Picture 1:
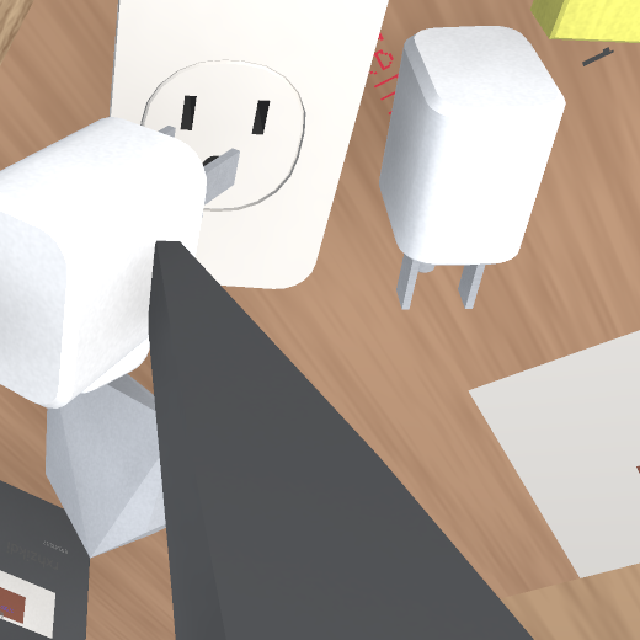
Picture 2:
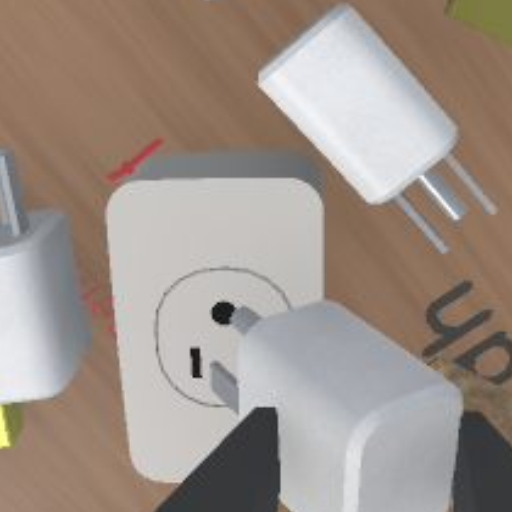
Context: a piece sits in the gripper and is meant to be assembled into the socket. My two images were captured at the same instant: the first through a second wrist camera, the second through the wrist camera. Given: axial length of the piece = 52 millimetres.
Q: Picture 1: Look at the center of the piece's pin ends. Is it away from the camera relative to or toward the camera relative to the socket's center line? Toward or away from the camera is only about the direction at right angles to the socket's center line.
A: away
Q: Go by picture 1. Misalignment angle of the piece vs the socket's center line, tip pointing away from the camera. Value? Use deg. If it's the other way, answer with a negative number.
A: 15
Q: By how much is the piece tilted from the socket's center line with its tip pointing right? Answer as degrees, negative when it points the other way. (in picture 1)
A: 32
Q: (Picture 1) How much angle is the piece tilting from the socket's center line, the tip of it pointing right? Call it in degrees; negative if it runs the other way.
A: 32
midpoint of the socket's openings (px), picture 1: [220, 140]
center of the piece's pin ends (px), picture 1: [197, 180]
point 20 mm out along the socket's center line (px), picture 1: [226, 206]
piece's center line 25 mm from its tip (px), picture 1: [116, 234]
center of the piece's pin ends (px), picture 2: [240, 343]
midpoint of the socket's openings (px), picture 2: [225, 339]
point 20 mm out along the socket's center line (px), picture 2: [215, 382]
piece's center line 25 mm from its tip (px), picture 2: [312, 403]
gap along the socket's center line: 8.6 mm
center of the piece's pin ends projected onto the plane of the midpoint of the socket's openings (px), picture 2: [244, 326]
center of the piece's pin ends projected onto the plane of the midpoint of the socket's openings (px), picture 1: [195, 153]
